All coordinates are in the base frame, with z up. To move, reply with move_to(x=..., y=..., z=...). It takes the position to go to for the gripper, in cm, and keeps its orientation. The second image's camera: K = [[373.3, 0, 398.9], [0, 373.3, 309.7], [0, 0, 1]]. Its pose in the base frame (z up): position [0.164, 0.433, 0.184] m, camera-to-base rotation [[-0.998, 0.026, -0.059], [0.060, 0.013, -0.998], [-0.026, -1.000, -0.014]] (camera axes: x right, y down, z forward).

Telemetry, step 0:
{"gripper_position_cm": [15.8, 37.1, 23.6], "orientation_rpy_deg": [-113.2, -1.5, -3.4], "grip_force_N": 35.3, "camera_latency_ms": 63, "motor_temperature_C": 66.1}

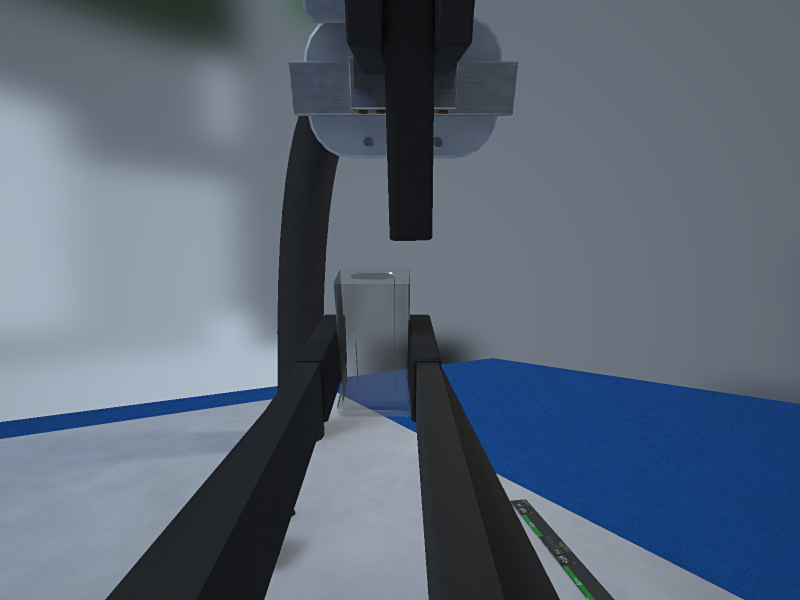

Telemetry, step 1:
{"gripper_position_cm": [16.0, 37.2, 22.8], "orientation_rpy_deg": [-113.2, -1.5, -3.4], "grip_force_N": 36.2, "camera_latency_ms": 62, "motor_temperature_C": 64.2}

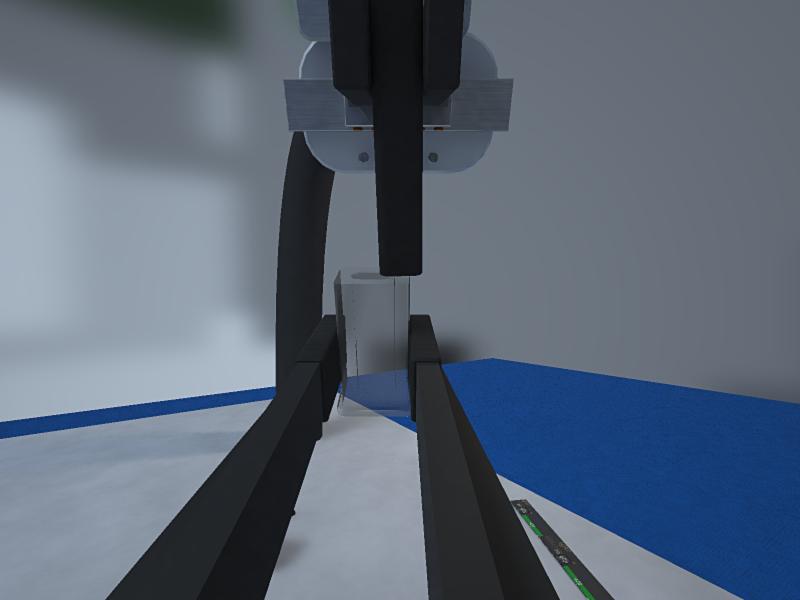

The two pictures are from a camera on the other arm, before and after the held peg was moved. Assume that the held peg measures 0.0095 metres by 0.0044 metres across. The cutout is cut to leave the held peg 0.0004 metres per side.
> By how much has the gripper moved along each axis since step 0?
[0.2, 0.1, -0.8]

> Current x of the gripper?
16.0

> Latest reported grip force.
36.2 N
